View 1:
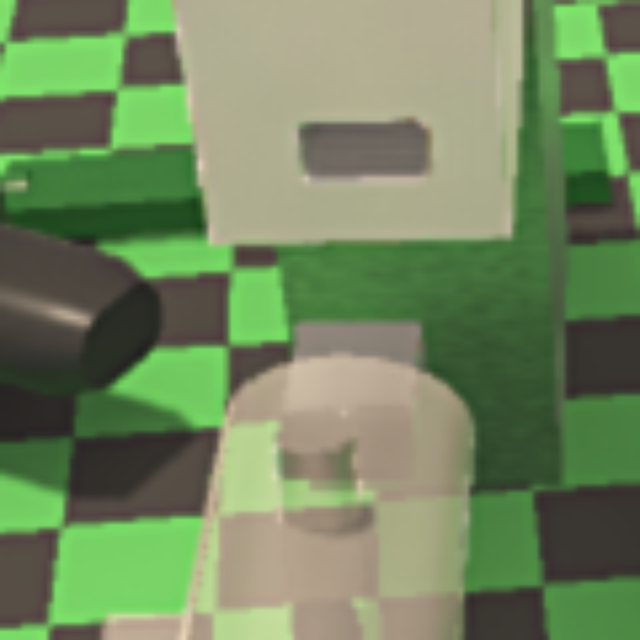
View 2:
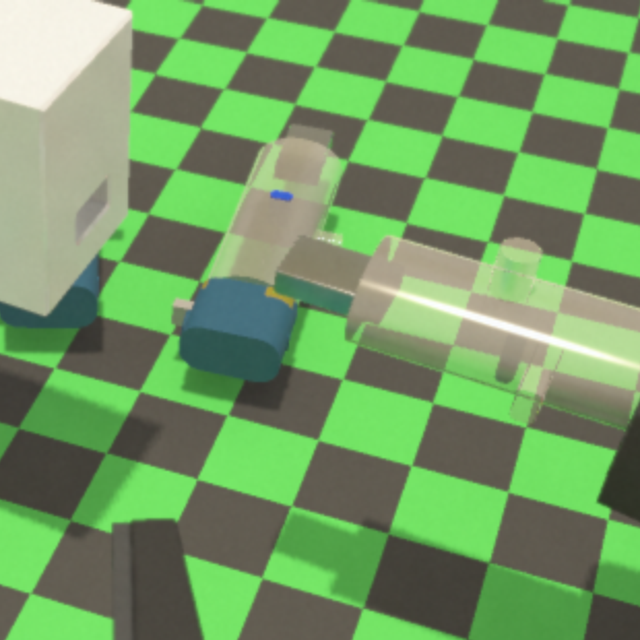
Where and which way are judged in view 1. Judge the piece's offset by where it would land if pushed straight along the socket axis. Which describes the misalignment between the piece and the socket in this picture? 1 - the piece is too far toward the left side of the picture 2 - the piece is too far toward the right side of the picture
2

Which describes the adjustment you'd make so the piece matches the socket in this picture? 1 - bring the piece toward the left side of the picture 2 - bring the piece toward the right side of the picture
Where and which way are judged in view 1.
1
